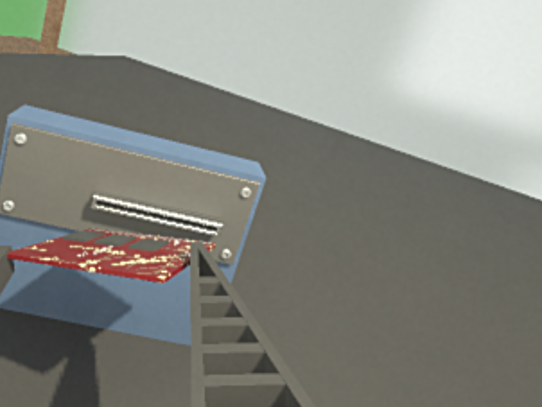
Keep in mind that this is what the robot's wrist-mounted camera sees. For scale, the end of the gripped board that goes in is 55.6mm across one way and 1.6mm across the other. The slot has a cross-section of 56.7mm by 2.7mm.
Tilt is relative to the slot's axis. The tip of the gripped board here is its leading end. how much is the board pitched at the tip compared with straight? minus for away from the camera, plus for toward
-18°
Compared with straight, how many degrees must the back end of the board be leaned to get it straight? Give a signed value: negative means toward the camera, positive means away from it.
+18°
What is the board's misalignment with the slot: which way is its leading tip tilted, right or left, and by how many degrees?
Right, 24 degrees
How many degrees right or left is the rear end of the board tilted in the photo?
24° left.
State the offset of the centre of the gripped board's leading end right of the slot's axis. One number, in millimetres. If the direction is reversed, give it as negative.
-2.3
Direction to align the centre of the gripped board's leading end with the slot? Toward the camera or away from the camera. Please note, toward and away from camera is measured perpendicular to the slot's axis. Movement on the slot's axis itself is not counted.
Away
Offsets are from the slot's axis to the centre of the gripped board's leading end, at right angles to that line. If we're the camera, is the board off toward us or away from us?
toward us
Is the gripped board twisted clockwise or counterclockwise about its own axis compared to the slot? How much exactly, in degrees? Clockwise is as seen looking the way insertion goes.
Counterclockwise, 16°
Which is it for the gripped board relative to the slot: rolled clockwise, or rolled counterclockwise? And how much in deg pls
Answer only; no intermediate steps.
Counterclockwise, 16°
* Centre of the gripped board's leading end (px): [149, 237]
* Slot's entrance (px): [157, 217]
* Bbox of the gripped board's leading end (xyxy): [92, 228, 213, 246]
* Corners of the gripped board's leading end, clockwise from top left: [92, 228], [213, 242], [213, 246], [92, 232]
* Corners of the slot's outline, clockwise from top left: [96, 200], [217, 228], [216, 233], [95, 205]
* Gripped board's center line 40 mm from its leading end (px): [94, 260]
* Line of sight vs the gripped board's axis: 27°
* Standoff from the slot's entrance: 20.3 mm
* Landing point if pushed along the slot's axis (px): [152, 212]
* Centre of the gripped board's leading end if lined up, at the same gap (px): [154, 241]
